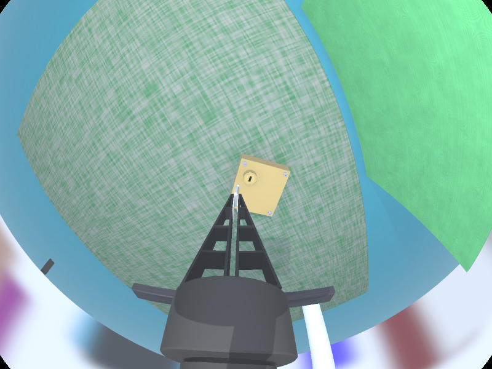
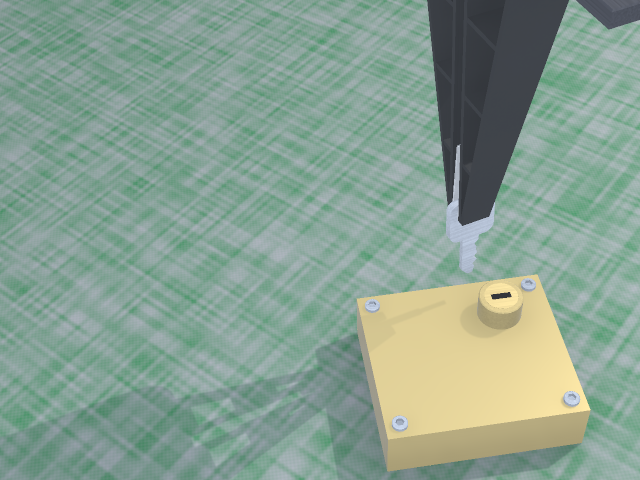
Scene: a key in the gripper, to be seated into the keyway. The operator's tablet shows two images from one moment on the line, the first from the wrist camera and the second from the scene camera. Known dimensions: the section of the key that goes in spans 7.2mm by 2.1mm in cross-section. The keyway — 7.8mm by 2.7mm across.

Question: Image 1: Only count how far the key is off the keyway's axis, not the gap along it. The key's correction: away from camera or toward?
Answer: Toward the camera.

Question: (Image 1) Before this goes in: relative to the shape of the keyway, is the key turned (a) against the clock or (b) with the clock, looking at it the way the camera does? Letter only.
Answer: a

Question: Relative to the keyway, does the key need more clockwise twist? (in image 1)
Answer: Yes.

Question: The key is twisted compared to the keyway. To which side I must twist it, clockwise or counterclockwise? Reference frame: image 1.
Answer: Clockwise

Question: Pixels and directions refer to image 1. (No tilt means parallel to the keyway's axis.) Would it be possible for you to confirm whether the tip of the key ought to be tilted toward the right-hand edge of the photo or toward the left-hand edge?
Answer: It ought to be tilted toward the left-hand edge.

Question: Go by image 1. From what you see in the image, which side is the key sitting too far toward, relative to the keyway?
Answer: The left
